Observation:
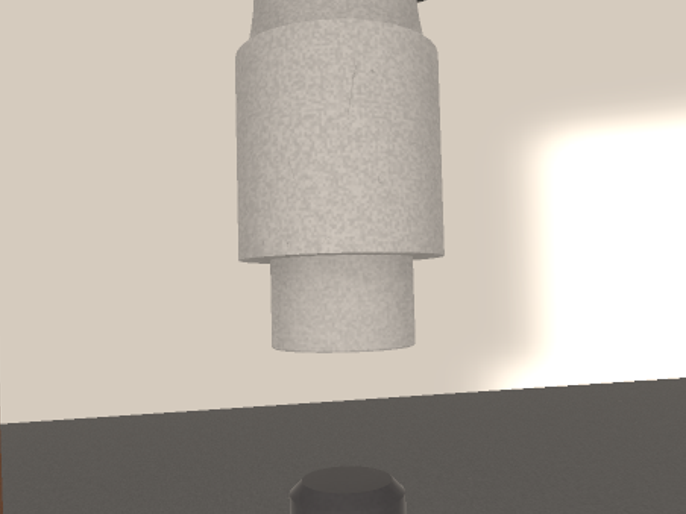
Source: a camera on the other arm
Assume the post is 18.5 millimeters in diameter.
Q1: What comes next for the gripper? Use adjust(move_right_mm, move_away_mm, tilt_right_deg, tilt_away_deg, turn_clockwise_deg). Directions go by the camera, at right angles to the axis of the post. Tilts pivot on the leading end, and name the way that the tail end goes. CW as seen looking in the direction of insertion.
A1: adjust(0.0, 0.0, 0, 0, 0)

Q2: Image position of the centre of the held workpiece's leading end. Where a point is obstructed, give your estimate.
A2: x=343, y=345

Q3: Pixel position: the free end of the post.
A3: x=347, y=478

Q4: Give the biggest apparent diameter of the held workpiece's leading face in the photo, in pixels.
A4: 143

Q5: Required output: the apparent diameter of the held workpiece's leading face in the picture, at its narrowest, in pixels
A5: 13

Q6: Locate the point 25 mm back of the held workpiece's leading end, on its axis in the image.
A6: x=339, y=191

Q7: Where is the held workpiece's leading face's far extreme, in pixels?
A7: x=343, y=340

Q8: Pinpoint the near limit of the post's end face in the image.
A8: x=347, y=493

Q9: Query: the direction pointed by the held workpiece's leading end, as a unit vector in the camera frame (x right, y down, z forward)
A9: [0.02, 1.00, -0.04]

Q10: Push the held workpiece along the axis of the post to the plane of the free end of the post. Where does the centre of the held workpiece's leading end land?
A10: x=347, y=478
